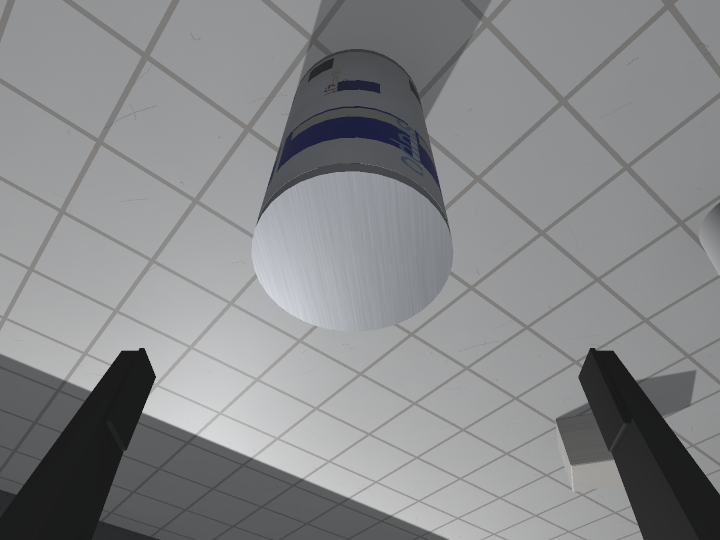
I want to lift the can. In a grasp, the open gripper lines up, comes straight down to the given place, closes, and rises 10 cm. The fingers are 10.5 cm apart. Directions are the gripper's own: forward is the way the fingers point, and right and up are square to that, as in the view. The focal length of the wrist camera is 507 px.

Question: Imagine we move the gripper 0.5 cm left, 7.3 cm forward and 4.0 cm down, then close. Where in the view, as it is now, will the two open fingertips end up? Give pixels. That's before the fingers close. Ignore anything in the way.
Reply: (225, 288) and (484, 288)

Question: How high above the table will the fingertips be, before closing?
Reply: 9.9 cm

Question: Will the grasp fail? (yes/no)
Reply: yes
